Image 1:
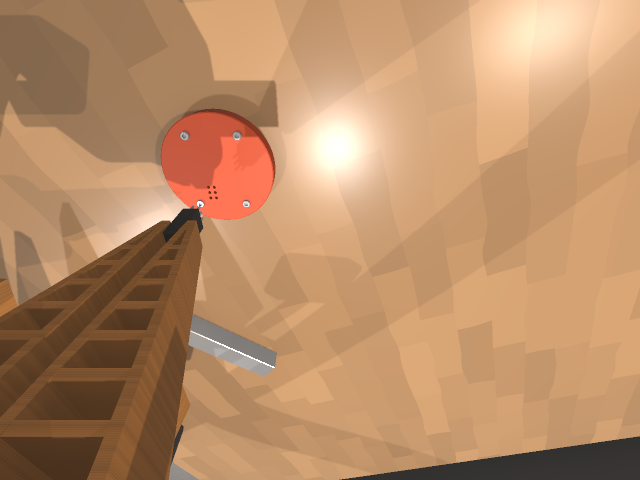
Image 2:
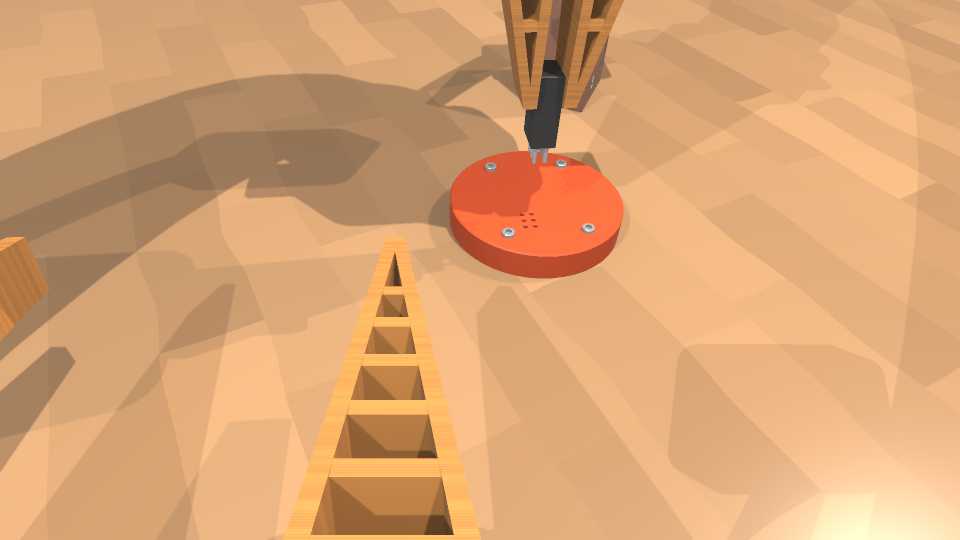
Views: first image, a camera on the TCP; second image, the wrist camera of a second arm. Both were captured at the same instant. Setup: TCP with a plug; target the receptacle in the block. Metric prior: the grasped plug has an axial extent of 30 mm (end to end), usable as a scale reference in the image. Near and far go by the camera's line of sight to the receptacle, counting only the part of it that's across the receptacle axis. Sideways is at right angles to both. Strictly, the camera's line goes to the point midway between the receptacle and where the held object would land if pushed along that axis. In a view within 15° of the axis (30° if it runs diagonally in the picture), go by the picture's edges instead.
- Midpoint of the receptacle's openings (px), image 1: [212, 192]
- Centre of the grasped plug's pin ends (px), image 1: [197, 212]
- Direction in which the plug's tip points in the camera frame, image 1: [0.00, -0.54, 0.84]
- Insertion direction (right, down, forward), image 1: [0.00, -0.54, 0.84]
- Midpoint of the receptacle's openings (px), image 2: [528, 220]
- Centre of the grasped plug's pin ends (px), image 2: [537, 156]
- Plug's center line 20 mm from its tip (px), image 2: [544, 100]
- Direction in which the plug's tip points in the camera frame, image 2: [-0.04, 0.72, 0.70]
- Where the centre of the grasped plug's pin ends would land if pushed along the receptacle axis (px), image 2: [528, 219]
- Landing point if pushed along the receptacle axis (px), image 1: [212, 192]

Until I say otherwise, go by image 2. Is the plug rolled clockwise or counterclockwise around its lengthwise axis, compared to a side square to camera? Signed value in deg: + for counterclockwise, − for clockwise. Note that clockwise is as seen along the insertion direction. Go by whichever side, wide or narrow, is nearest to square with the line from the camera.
15.8

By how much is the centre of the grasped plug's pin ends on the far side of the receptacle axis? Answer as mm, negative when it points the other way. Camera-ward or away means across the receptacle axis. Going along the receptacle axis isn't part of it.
0.1

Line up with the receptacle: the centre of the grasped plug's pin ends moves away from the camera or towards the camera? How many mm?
0.1 mm towards

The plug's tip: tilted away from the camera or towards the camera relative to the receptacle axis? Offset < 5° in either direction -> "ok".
ok
